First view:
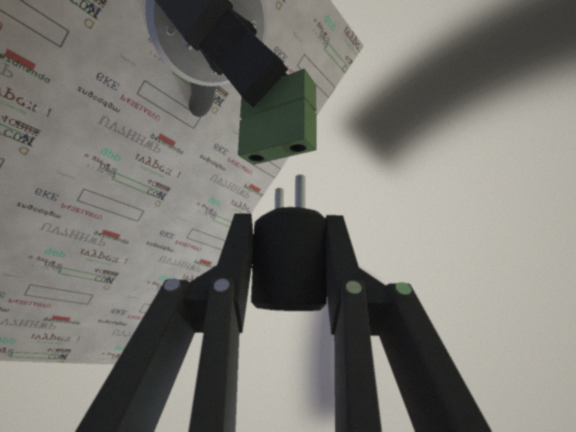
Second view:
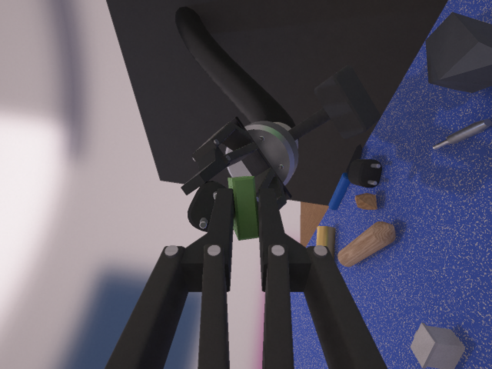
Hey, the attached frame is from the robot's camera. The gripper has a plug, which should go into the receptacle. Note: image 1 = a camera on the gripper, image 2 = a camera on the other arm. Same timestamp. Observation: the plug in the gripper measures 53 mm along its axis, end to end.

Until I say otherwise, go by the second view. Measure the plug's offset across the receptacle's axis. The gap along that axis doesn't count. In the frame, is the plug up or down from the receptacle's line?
It's down from the line in the frame.
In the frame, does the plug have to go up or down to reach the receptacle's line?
It has to go up in the frame.
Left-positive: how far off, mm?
17.0 mm
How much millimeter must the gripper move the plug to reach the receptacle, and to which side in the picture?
17.0 mm to the right
